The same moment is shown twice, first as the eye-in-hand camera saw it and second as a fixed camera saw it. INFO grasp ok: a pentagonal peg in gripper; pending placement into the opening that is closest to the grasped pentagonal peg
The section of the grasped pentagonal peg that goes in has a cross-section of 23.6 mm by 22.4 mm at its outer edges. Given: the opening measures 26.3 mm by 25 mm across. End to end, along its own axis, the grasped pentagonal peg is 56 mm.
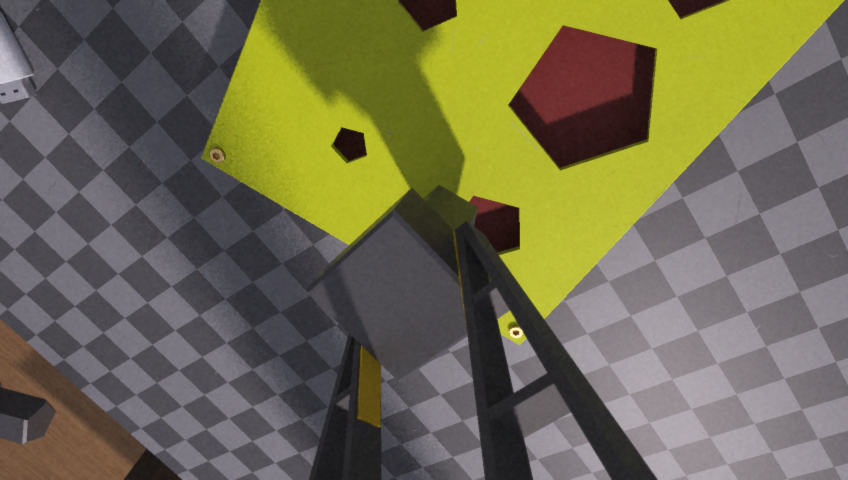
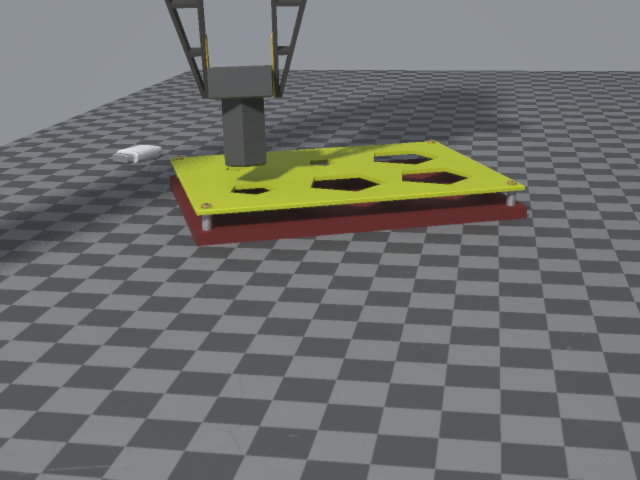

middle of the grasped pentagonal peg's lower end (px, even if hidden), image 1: (445, 218)
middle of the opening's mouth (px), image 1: (487, 229)
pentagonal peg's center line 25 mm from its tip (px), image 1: (426, 250)
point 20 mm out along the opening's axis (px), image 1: (484, 257)
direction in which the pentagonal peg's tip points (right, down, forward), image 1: [0.26, -0.40, 0.88]
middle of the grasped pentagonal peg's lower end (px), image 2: (246, 165)
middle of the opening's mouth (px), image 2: (252, 189)
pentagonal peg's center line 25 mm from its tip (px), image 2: (244, 121)
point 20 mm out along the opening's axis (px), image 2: (251, 153)
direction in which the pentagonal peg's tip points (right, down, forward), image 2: [0.04, 0.98, 0.18]
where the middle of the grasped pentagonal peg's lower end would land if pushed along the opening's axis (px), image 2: (247, 182)
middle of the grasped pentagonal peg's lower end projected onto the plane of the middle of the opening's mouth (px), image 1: (448, 205)

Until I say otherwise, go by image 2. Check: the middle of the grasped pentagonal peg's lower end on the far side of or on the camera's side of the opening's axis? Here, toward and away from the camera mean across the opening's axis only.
far side

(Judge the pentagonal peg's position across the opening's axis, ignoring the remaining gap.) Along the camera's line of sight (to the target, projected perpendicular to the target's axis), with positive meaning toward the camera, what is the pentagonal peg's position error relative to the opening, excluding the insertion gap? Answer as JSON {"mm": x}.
{"mm": -15.9}

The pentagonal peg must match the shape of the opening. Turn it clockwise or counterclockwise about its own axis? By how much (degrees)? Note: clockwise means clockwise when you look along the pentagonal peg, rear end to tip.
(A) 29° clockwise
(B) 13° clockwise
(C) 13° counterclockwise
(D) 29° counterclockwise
C

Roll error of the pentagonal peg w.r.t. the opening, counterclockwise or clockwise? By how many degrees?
13° clockwise

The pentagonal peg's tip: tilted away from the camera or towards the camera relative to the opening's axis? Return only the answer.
towards

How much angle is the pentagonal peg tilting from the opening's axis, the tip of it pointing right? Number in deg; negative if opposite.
1

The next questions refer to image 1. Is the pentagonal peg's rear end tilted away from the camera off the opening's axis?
no

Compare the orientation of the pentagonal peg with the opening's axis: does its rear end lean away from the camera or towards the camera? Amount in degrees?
3° towards
